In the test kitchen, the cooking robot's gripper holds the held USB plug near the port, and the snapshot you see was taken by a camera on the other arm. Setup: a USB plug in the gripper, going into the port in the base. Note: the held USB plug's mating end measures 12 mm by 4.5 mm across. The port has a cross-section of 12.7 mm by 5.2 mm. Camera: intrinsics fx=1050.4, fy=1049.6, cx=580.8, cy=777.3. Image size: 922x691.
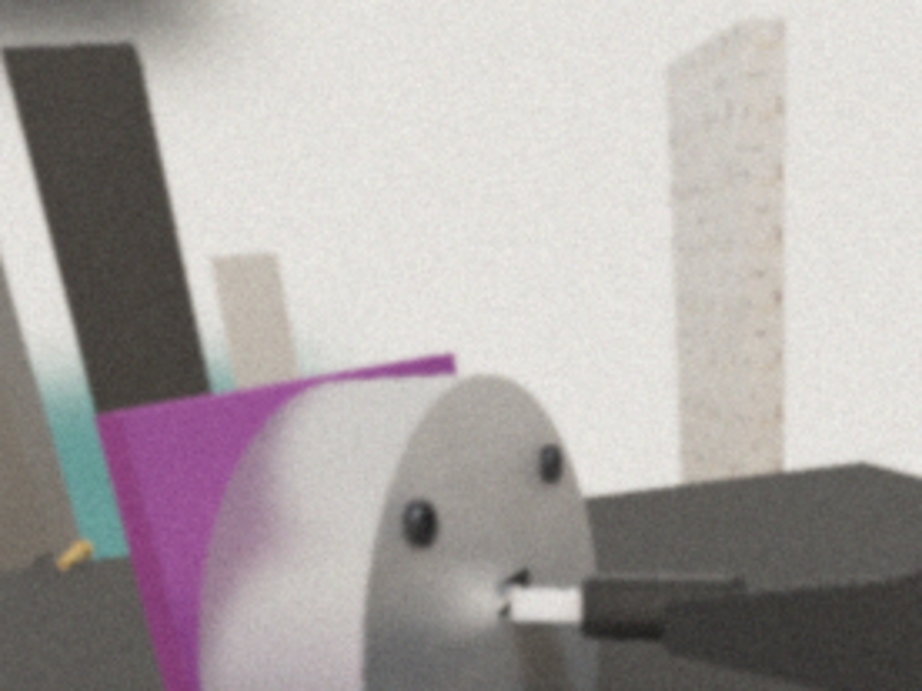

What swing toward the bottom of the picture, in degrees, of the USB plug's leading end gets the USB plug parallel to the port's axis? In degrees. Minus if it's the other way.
0
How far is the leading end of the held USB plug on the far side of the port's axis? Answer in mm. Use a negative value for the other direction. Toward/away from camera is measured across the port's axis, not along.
4
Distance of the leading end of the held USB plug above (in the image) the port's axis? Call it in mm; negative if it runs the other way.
-2
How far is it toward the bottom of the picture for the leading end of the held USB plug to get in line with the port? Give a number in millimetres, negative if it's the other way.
-2
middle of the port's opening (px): (513, 592)
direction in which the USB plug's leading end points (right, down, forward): [-0.95, -0.08, 0.32]
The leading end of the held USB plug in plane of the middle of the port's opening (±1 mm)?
yes
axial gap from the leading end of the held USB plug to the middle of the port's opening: 0 mm
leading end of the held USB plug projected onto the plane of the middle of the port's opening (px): (522, 603)
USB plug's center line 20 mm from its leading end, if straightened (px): (641, 607)
